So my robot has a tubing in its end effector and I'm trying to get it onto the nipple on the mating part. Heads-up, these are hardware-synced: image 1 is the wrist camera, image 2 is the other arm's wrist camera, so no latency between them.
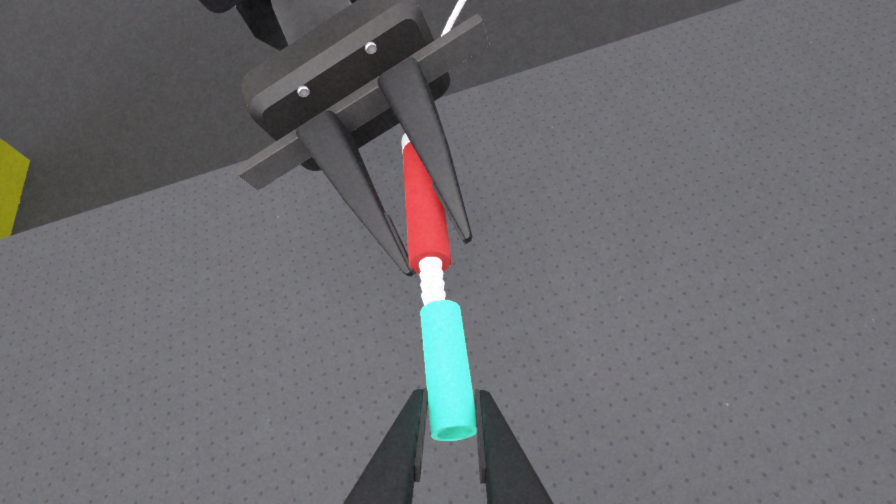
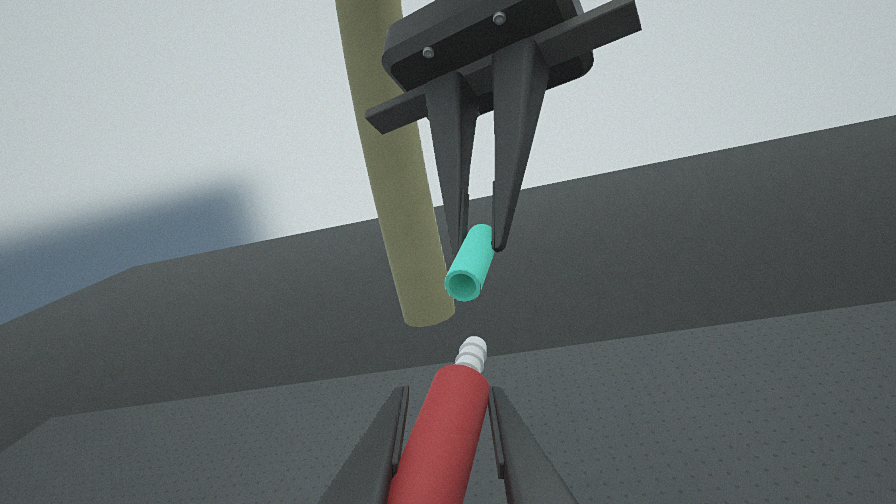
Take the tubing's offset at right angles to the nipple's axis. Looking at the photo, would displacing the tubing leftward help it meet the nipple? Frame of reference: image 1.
Yes
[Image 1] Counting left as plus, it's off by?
-1.7 mm
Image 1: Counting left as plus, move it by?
1.7 mm
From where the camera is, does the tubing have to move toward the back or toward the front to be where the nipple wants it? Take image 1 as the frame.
back
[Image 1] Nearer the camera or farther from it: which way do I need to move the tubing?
Farther from it.
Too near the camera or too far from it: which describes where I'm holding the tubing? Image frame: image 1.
Too near the camera.
